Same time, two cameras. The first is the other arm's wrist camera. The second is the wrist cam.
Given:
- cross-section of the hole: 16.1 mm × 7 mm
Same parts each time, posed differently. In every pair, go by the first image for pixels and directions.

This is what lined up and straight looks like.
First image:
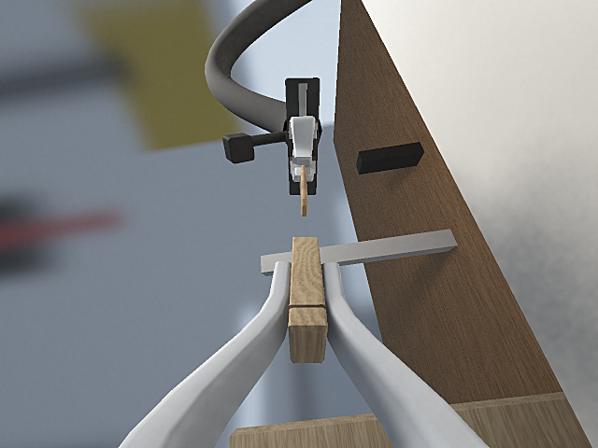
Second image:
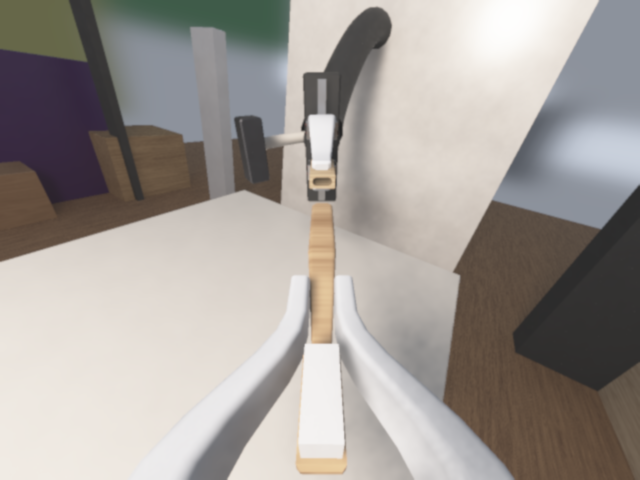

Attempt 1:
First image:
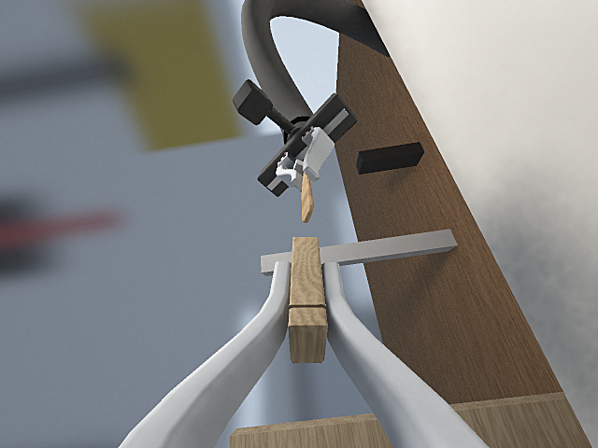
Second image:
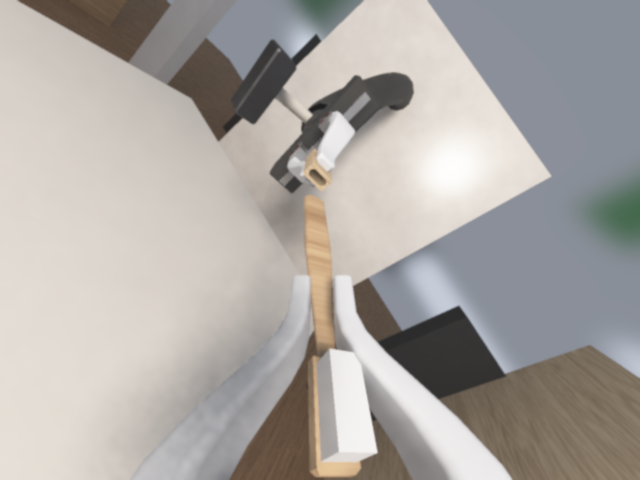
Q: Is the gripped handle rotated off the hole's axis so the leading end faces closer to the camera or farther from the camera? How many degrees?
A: Closer, 5 degrees

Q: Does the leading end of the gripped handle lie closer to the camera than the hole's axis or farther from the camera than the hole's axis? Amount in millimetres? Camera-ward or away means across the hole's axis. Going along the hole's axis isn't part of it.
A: 0 mm

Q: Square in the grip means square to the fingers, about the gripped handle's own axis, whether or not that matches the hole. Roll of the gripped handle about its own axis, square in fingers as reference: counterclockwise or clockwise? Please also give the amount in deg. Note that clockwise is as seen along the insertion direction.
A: Clockwise, 24 degrees

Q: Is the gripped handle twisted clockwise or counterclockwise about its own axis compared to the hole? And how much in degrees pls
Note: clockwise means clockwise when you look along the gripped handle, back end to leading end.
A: Counterclockwise, 22 degrees

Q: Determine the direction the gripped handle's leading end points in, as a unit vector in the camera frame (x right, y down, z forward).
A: [0.00, 0.47, -0.88]

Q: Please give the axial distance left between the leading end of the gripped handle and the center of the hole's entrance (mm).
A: 34 mm

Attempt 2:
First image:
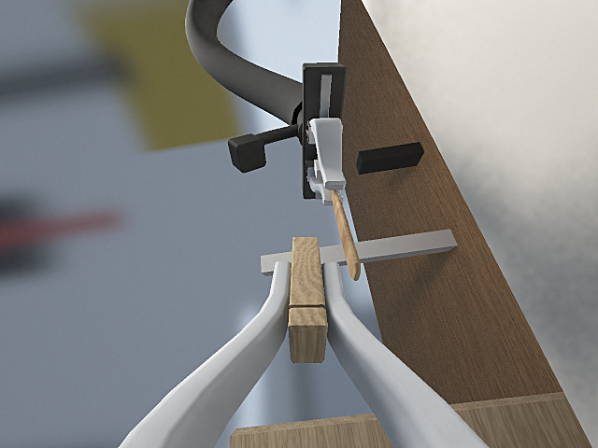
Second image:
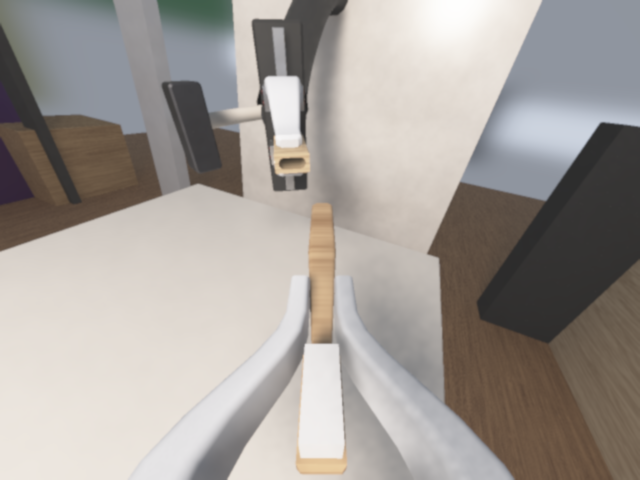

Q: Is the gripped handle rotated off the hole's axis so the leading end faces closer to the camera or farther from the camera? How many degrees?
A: Farther, 9 degrees

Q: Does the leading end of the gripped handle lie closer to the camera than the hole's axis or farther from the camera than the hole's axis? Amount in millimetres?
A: Farther, 23 mm

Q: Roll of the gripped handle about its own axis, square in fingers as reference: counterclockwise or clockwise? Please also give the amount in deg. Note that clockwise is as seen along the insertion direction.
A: 0 degrees

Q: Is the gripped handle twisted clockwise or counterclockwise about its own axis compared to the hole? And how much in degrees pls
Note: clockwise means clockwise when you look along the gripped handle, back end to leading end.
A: 0 degrees

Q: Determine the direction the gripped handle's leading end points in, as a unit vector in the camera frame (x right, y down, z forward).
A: [0.04, 0.67, -0.74]

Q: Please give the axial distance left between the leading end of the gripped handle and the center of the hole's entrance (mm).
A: 2 mm
